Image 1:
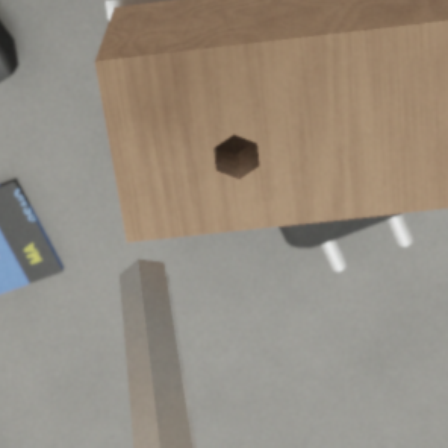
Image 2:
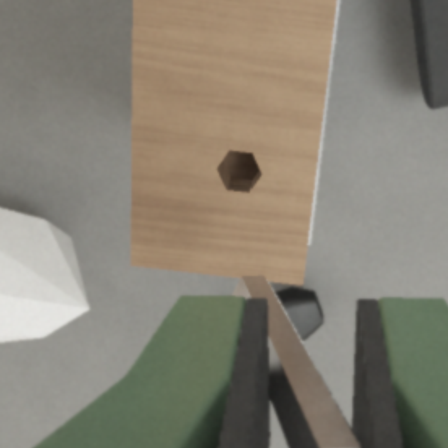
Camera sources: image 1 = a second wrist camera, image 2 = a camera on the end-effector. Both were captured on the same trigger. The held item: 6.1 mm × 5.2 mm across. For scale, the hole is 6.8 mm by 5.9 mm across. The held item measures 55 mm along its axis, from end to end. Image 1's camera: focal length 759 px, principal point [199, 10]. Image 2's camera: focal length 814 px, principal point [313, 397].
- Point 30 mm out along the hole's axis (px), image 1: [251, 309]
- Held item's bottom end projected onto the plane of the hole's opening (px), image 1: [153, 193]
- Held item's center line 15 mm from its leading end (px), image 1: [158, 392]

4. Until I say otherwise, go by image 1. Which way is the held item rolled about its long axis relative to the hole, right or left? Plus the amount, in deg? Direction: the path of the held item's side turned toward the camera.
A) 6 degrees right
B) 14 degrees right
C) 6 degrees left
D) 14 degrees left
C

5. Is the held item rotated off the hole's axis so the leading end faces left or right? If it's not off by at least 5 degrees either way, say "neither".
Left

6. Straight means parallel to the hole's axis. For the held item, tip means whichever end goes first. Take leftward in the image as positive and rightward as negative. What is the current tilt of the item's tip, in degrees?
9°
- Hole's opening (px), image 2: [239, 171]
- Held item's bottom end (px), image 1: [144, 275]

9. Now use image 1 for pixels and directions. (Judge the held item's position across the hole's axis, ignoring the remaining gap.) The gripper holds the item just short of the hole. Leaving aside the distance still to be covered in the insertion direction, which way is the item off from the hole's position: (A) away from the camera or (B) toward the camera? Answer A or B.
A
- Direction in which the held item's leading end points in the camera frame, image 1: [-0.16, -0.45, 0.88]
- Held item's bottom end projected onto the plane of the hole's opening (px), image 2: [260, 251]
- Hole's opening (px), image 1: [236, 157]

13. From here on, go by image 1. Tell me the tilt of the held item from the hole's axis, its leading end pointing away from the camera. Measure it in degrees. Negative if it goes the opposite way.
-9

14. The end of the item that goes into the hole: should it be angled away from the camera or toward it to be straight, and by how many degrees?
Away from the camera, 9°
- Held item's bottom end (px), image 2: [253, 293]
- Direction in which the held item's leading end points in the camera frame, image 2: [-0.19, -0.38, 0.91]
